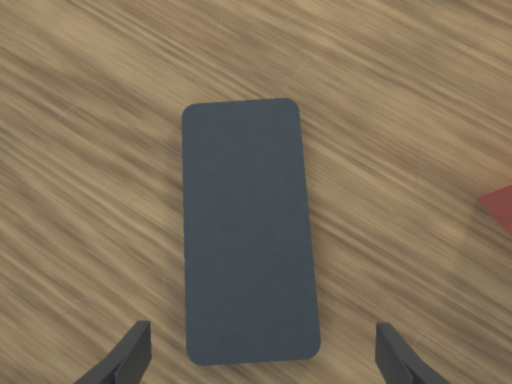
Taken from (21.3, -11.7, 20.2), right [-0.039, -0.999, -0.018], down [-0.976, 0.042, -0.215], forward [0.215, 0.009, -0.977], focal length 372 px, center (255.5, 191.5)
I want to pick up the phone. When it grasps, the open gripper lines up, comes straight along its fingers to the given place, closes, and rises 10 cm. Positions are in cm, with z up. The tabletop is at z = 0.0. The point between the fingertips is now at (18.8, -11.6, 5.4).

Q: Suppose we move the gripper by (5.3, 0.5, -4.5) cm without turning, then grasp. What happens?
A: It's held firmly, and lifts cleanly.
